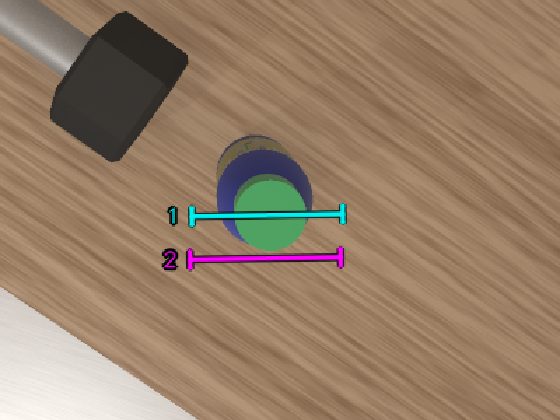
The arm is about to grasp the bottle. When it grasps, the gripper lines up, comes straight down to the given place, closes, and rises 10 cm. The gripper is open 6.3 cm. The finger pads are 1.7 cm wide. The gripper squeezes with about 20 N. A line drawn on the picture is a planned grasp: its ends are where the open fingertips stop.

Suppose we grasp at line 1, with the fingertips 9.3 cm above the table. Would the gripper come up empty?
No
